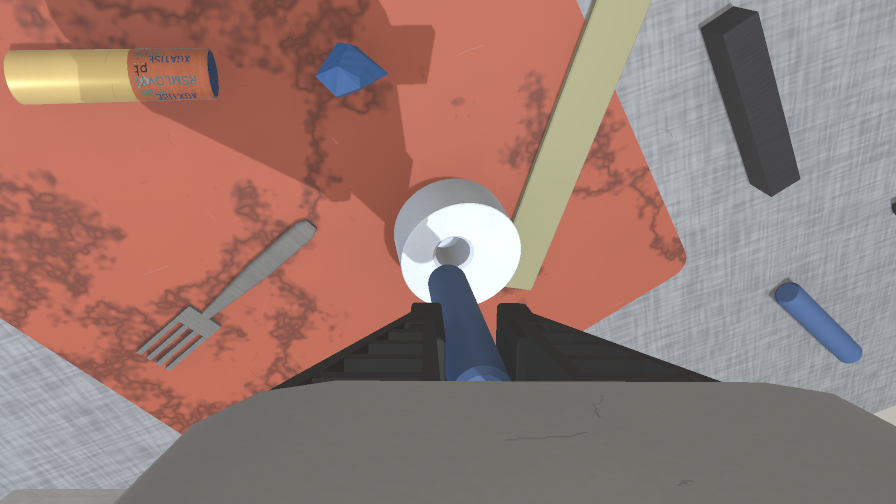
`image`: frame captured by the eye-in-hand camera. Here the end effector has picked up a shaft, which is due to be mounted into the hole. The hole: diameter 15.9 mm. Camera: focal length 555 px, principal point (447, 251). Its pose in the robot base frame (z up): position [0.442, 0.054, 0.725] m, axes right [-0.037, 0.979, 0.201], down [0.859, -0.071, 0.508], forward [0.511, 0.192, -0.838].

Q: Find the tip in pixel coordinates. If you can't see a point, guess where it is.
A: (447, 282)

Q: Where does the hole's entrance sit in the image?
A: (453, 254)

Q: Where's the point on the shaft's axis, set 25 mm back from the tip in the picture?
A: (453, 302)

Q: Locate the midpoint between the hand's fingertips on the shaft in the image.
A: (468, 334)

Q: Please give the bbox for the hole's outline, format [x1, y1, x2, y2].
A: [436, 238, 470, 269]

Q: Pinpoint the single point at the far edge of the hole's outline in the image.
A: (458, 267)

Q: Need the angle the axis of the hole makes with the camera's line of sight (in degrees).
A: 34

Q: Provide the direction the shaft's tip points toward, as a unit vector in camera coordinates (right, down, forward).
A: [-0.09, -0.25, 0.96]

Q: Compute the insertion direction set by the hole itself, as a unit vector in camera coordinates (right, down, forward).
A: [-0.20, -0.51, 0.84]

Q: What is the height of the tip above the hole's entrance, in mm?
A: 25.3

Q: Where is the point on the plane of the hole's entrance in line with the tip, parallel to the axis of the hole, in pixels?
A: (435, 250)

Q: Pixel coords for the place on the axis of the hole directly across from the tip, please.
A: (466, 285)

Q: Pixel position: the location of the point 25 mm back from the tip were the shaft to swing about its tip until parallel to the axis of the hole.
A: (460, 319)

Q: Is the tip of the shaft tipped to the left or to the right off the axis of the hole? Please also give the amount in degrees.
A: 0°

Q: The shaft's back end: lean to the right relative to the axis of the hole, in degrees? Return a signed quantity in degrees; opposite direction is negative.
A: 0

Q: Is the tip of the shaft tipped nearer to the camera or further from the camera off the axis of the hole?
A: Further

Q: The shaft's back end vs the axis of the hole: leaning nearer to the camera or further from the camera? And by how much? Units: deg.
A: 18° nearer

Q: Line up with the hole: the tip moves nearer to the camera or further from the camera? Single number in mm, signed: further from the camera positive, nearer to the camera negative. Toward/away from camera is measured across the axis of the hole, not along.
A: 5.3

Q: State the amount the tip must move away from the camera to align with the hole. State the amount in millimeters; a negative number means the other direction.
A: 5.3

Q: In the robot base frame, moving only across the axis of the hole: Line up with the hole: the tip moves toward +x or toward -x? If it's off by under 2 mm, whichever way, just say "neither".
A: +x

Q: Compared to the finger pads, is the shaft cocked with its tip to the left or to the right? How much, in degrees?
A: 3° left

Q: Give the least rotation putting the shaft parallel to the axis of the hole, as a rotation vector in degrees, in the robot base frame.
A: [-6, 16, 0]

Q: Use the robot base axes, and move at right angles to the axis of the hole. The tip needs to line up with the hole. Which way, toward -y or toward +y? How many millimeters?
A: 8.3 mm +y

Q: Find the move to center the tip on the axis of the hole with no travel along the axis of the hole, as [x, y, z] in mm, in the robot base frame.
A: [2.6, 8.3, 0.0]

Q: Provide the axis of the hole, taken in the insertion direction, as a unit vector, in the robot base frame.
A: [0.00, 0.00, -1.00]

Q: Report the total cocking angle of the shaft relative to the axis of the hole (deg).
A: 18
